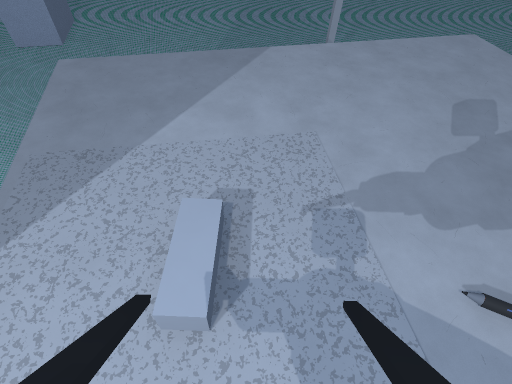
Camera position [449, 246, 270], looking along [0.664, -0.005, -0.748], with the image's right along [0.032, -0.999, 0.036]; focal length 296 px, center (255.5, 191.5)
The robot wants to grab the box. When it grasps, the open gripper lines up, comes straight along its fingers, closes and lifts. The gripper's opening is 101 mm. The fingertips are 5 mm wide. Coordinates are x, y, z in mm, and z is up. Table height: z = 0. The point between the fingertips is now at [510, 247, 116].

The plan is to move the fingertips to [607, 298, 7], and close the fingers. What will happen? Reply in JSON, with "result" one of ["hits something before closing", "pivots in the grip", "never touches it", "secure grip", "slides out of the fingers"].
{"result": "secure grip"}

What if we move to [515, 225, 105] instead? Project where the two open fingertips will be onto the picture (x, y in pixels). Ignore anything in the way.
[197, 298] and [376, 304]

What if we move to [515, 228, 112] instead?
[190, 292] and [374, 298]

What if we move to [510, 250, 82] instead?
[158, 319] and [323, 324]

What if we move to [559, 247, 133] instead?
[166, 203] and [337, 209]
